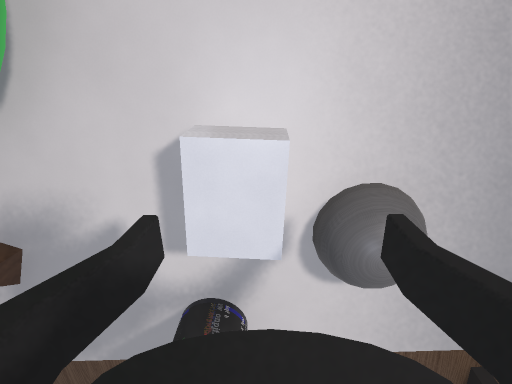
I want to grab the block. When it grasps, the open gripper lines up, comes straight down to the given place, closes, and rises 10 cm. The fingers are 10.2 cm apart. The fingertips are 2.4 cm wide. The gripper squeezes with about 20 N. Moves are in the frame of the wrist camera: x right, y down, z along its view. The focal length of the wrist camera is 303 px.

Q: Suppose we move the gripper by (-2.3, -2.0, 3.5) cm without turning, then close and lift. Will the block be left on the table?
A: No

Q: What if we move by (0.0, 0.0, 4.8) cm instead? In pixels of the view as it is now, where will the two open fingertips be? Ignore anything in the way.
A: (185, 225) and (350, 225)

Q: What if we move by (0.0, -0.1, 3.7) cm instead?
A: (181, 226) and (357, 226)

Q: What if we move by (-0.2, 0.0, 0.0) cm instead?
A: (158, 237) and (380, 237)

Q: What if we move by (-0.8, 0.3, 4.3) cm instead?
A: (169, 232) and (338, 232)
